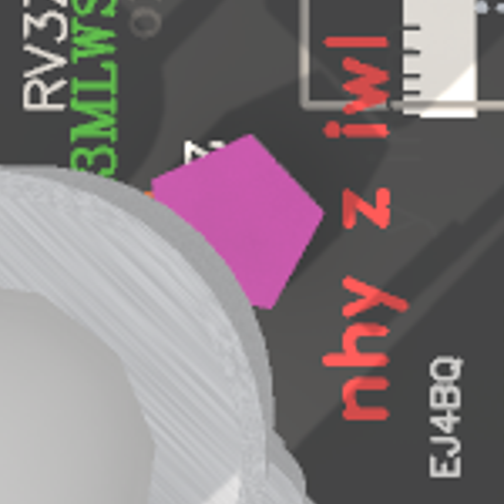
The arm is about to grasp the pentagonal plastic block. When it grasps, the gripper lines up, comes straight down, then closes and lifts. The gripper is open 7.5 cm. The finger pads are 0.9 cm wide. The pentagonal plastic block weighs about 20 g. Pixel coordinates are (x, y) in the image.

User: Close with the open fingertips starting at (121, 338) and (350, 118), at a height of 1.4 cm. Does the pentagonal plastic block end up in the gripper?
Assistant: Yes.
